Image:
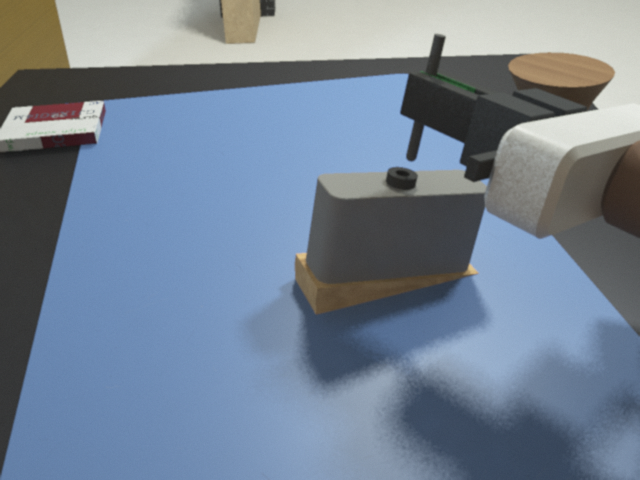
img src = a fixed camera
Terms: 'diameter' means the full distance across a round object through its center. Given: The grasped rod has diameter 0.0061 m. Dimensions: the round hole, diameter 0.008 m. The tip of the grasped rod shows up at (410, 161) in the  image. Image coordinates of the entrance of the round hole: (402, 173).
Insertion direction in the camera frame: [-0.13, 0.86, 0.49]
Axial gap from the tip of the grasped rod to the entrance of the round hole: 7.6 mm
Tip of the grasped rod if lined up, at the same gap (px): (405, 160)
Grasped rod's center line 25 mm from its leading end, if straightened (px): (419, 117)
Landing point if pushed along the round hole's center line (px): (407, 173)

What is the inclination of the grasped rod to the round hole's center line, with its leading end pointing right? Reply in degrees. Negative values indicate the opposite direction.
-1

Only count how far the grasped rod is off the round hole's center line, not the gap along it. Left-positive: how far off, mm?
-2.7 mm

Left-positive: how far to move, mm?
2.7 mm
